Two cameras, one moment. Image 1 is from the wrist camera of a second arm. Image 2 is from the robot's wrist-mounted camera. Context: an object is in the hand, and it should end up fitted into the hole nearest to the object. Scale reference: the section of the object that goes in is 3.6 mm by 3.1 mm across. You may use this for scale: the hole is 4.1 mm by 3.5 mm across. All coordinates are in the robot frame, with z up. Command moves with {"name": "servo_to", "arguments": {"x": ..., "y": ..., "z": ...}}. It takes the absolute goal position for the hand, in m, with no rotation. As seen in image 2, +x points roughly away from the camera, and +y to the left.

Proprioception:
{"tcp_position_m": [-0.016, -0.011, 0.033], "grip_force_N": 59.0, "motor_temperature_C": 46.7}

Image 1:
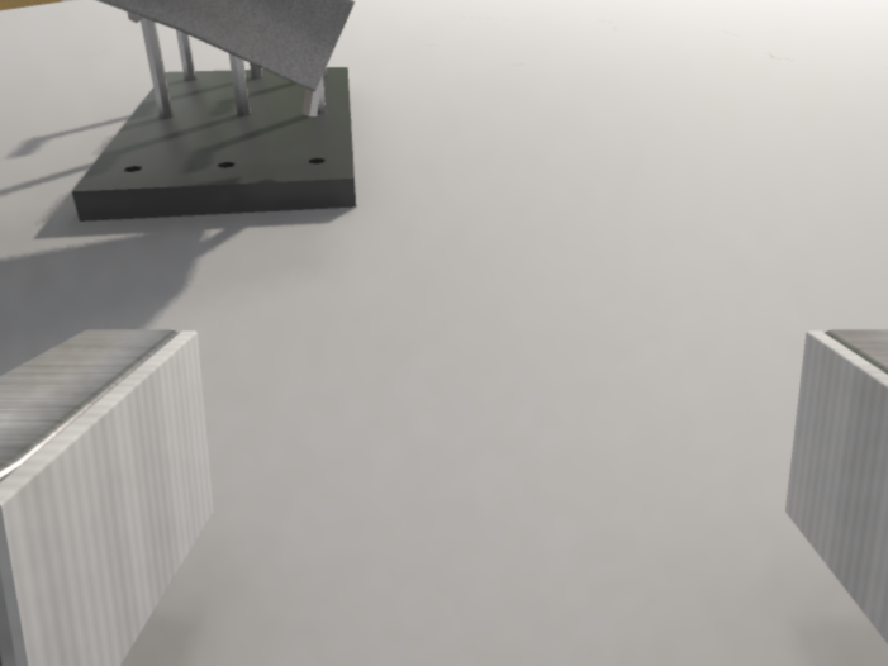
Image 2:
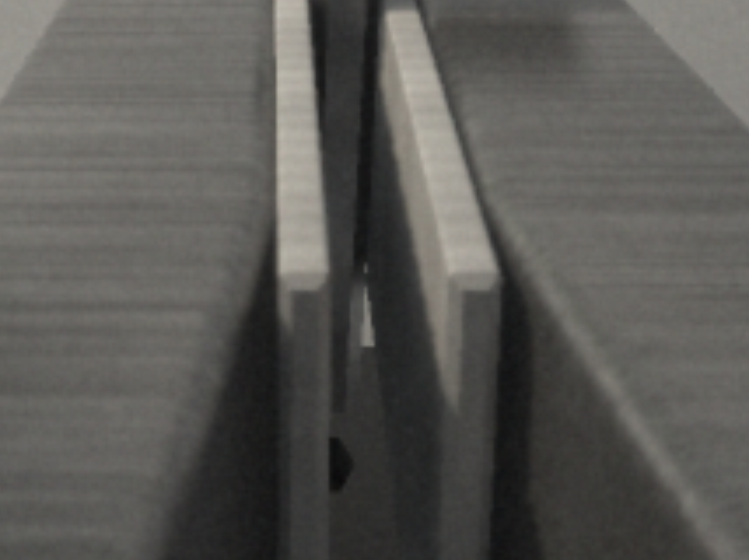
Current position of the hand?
[-0.016, -0.011, 0.033]
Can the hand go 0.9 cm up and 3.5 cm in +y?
{"name": "servo_to", "arguments": {"x": -0.016, "y": 0.024, "z": 0.042}}
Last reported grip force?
59.0 N
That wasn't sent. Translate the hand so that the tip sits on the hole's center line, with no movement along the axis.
{"name": "servo_to", "arguments": {"x": -0.015, "y": -0.011, "z": 0.033}}
